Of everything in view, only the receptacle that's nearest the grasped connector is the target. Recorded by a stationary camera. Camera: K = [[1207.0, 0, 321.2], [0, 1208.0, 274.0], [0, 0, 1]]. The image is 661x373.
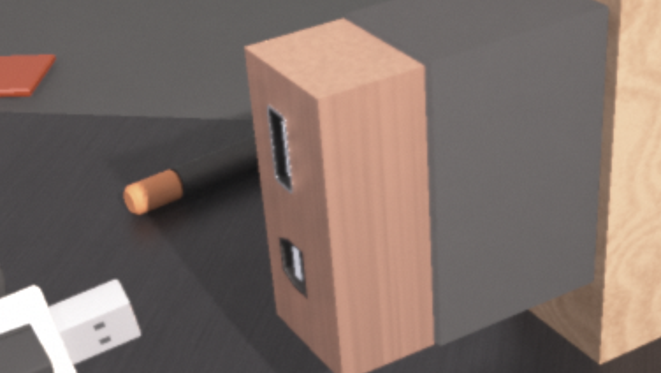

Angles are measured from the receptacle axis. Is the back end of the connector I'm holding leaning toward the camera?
No.

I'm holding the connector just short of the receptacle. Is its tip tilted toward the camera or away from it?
Toward the camera.

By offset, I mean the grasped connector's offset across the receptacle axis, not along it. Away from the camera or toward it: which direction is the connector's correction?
Toward the camera.

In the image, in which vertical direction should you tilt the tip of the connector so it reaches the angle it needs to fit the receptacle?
Down

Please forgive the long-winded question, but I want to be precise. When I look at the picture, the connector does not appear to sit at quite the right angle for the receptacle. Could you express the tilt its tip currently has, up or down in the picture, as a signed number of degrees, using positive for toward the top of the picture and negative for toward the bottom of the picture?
+3°

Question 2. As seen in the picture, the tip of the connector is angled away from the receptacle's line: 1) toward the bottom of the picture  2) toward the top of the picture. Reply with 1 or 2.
2

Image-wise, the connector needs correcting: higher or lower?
Lower
